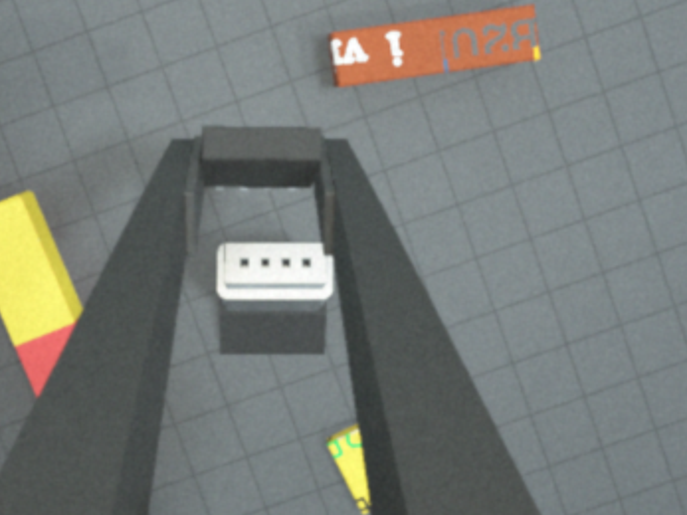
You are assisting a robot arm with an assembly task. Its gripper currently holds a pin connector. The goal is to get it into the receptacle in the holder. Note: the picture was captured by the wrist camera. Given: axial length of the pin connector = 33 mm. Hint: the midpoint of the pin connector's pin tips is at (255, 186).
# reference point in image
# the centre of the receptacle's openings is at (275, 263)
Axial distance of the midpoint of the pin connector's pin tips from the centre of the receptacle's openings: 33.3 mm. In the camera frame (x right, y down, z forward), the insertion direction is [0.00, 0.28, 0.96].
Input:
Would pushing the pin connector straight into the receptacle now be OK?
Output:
No. Swing the pin connector's rear end 2.3° left, pivoting on its leading end. Shift the pin connector 4.8 mm right and 11.3 mm toward the bottom of the picture. Then push it straight in.

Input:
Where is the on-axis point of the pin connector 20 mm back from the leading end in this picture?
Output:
(259, 162)

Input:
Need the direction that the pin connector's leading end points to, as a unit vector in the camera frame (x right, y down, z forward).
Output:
[-0.04, 0.28, 0.96]

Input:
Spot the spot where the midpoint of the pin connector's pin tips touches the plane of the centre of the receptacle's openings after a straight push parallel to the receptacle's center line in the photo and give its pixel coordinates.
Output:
(256, 217)

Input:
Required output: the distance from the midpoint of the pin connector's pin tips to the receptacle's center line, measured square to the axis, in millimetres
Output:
12.3 mm
